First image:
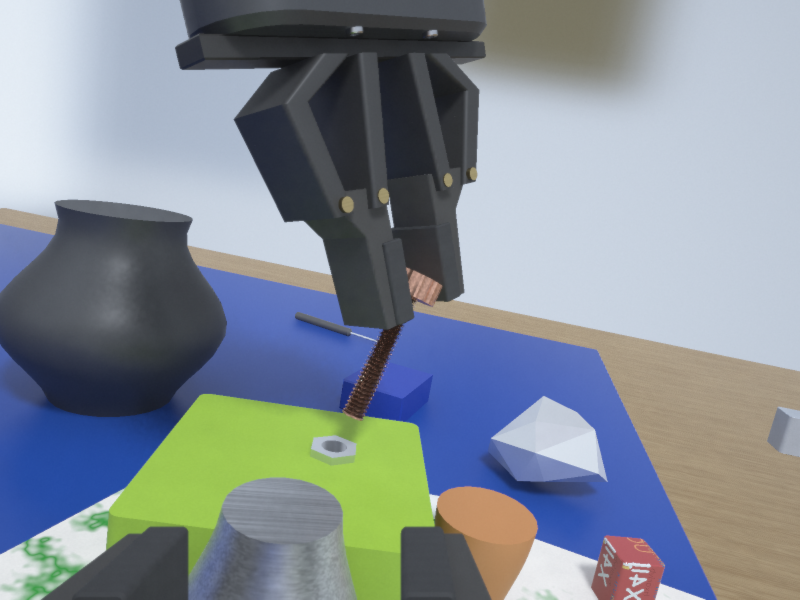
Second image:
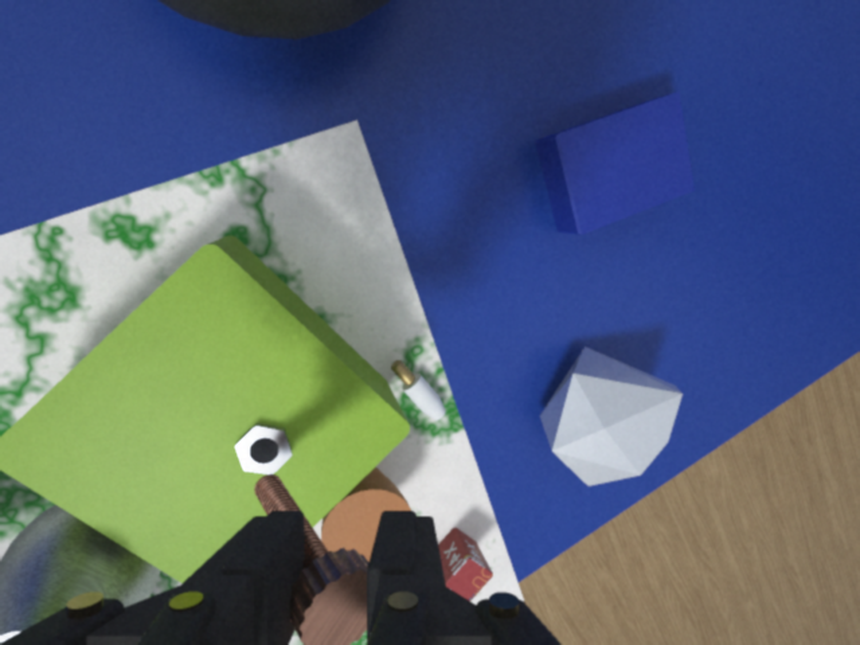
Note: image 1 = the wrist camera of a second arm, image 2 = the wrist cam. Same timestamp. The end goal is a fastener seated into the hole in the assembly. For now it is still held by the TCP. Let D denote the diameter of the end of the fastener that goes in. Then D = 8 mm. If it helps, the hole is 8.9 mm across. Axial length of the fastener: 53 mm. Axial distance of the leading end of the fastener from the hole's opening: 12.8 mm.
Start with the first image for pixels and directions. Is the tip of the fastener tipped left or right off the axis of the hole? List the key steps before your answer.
Tip at (352, 416)
50 mm back along its center line: (413, 281)
If it were straight, that would be at (376, 271)
The difference has a component of 40.2 px right
At about 3.02 px/mm, that's 40.2 / 3.02 = 13.3 mm
Its tail end leans asin(13.3 / 50) = 15° that way, so its tip points left
Answer: left

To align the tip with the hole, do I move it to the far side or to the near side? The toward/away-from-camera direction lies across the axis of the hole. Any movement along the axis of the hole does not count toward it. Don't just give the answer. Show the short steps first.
The first image: tip at (352, 416), hole at (334, 446)
The second image: tip at (267, 485), hole at (264, 450)
Let g be the gap along the axis, d the offset away from the first image's camera, and s the offset to the right in the first image
s ≈ 4.5 mm
In the first image it looks 10.5 mm out along the axis: 0.9 g + 0.43 d - 0.01 s = 10.5
In the second image it looks 9.7 mm out along the axis: 0.45 g - 0.71 d + 0.54 s = 9.7
Solving: g = 12.7 mm, d = -2.2 mm
Answer: far side

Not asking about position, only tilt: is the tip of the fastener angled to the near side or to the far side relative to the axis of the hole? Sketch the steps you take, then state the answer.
If it were straight, the fastener would be seen about 67° from end-on
It's seen about 81° from end-on
Its tail end leans 81 - 67 = 14° to the far side, so its tip points to the near side
Answer: near side

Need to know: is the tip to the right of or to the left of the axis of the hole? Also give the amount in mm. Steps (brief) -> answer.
Tip at (352, 416), hole at (334, 446)
Gap along the axis ≈ 12.8 mm
Pushed straight in, it lands at (346, 450)
Its miss has a component of 13.1 px right
Scale that way ≈ 2.92 px/mm
Offset = 13.1 / 2.92 = 4.5 mm
Answer: 4.5 mm right
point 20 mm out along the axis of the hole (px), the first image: (342, 391)
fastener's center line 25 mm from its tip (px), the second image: (297, 535)
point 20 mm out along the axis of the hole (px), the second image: (259, 484)
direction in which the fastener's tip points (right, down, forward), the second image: [-0.56, -0.24, 0.79]
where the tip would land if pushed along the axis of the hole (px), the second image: (269, 464)

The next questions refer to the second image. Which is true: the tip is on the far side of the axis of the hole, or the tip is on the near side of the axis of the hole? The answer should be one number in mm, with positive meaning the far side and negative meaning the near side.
4.5

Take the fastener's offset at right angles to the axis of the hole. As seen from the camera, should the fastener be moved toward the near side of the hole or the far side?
near
